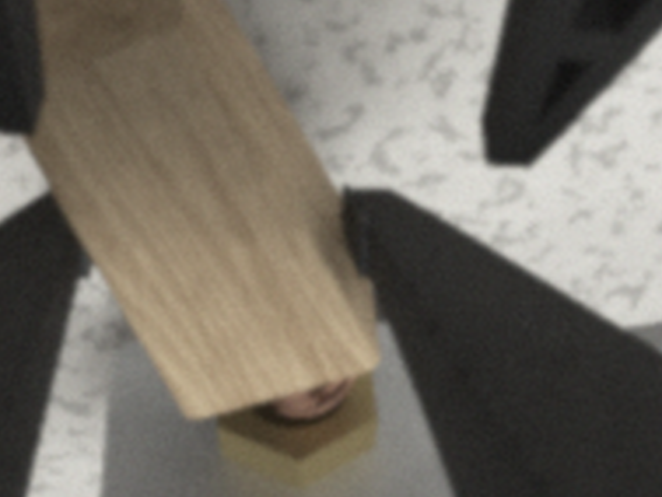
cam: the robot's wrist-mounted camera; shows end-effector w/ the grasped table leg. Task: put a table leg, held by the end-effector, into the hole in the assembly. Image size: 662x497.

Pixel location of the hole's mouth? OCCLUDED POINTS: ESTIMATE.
[295, 385]

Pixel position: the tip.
[311, 378]

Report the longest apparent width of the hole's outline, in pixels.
104 px

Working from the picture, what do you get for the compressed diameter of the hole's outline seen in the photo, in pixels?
82 px

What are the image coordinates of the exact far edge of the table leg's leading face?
[309, 344]

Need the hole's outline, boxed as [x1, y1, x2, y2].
[243, 345, 347, 428]

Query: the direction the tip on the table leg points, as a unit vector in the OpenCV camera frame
[0.42, 0.68, 0.61]

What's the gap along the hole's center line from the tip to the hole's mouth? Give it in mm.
2.6 mm

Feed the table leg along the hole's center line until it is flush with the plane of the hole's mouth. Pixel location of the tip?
[311, 388]

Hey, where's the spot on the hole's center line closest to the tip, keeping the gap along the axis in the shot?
[294, 376]

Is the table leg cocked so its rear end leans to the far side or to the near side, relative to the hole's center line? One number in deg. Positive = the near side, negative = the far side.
-1

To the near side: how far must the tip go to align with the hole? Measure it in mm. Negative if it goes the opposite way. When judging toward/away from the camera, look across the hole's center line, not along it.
-0.7

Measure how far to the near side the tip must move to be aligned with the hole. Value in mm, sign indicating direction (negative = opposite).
-0.7

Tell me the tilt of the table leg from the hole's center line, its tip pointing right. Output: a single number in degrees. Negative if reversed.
18

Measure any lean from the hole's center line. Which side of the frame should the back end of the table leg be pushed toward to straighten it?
Right
